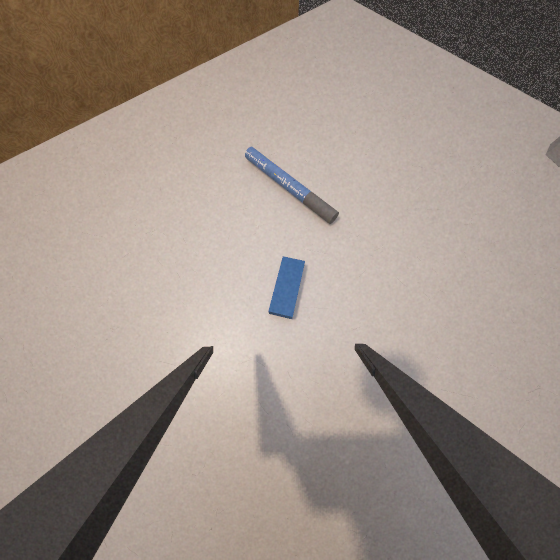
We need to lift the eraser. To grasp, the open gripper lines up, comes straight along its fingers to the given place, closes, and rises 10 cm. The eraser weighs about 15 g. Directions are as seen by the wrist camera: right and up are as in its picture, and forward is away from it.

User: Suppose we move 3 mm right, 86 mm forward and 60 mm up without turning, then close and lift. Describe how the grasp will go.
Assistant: The fingers miss it, and close on air.

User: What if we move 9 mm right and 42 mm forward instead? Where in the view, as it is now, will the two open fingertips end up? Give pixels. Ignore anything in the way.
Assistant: (240, 333) and (349, 331)

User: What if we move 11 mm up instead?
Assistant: (213, 331) and (354, 328)
